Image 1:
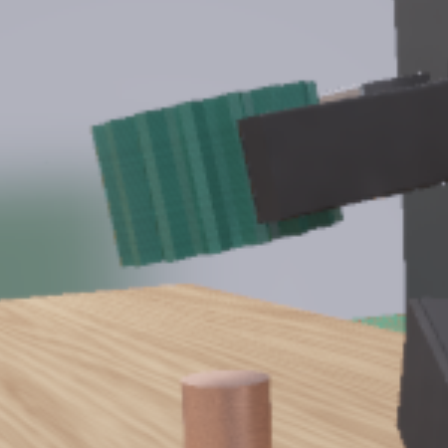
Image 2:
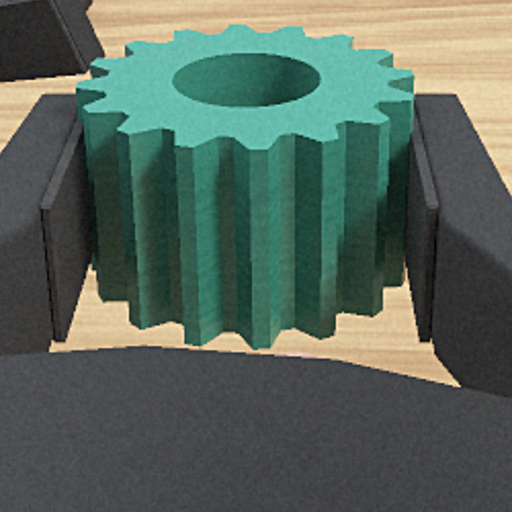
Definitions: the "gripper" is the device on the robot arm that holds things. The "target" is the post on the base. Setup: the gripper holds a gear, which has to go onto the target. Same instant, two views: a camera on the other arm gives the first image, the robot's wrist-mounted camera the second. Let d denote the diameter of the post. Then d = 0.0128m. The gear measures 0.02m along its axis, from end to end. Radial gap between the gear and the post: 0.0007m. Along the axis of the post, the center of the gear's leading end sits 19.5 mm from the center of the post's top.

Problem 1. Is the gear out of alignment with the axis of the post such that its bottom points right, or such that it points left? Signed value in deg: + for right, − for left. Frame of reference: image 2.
-6
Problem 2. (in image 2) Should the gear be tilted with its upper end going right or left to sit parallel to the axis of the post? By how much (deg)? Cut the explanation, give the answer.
left, 6°
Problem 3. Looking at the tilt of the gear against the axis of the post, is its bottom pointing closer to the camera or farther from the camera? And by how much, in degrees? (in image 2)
closer, 7°
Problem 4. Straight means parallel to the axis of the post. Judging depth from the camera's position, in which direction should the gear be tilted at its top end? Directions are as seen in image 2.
Toward the camera's position
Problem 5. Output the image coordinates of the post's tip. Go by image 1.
(225, 378)
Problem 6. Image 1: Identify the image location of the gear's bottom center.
(231, 242)
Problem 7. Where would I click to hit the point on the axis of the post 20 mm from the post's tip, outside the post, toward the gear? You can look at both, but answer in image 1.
(219, 238)
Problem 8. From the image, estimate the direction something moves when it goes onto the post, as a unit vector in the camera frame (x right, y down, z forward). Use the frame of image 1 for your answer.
[0.05, 0.99, 0.16]
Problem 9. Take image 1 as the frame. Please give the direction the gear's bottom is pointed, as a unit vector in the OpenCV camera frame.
[0.21, 0.97, 0.14]
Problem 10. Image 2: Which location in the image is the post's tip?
(287, 391)
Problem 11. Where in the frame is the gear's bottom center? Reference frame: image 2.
(249, 258)
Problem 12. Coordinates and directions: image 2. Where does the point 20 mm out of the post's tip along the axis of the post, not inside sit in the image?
(268, 249)
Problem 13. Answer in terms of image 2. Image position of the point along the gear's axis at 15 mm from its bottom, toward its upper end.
(247, 124)
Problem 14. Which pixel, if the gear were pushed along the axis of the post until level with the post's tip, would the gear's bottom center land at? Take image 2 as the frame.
(269, 397)
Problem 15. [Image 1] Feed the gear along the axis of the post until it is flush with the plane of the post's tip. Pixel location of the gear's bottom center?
(237, 379)
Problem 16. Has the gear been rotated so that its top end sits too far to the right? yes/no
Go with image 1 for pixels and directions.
no
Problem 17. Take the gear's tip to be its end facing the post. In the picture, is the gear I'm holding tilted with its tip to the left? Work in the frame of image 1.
No
